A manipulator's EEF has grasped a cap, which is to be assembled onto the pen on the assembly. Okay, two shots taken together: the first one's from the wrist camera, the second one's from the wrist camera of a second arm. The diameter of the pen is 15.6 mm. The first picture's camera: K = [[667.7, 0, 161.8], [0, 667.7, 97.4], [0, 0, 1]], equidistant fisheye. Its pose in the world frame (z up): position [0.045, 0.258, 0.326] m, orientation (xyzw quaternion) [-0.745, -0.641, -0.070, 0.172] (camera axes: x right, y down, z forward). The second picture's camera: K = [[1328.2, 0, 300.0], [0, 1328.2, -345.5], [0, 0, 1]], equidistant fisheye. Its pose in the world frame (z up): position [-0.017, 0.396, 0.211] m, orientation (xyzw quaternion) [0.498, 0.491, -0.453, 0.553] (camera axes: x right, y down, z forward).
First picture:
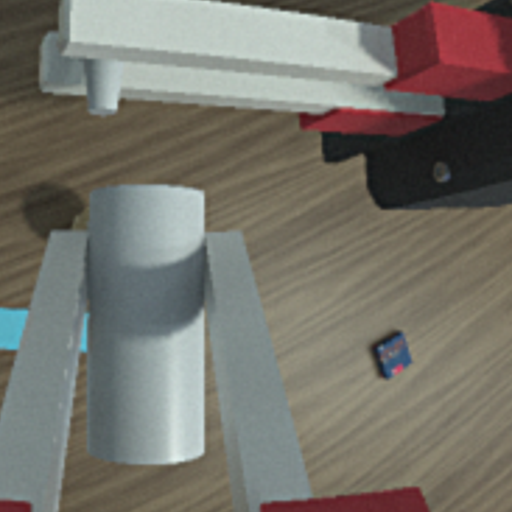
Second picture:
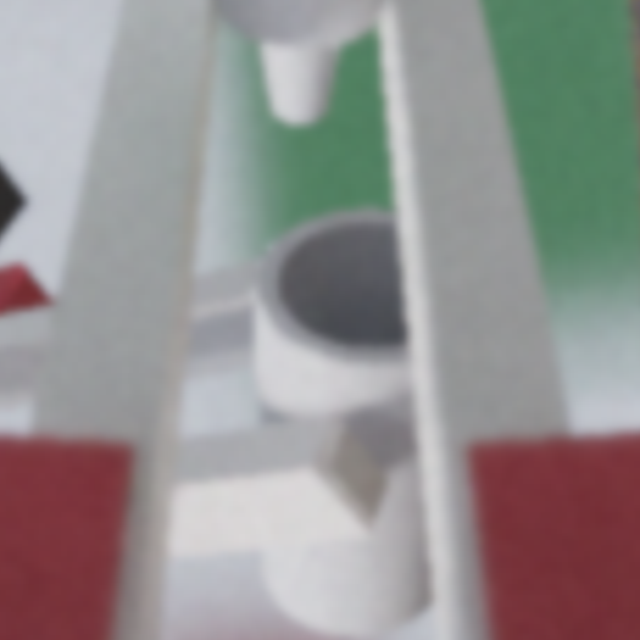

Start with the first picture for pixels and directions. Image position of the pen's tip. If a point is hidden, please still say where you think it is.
[102, 111]
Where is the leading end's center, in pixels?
[146, 193]
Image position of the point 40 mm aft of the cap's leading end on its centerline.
[145, 418]
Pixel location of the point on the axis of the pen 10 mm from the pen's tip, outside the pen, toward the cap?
[101, 170]
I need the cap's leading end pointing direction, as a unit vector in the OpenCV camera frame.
[0.00, -0.96, 0.29]
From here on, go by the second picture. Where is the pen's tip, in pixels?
[300, 106]
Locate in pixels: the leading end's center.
[370, 282]
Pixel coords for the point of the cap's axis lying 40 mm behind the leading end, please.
[358, 533]
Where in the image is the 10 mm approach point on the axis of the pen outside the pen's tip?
[300, 190]
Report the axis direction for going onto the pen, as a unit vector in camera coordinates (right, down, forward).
[0.00, -0.95, -0.31]
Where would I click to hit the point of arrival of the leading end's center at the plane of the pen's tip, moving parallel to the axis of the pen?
[375, 176]
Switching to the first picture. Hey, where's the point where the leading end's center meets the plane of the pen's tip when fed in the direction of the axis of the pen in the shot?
[147, 124]
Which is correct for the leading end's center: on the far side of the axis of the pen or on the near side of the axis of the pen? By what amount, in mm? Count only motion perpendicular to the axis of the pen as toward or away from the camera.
far side, 8 mm
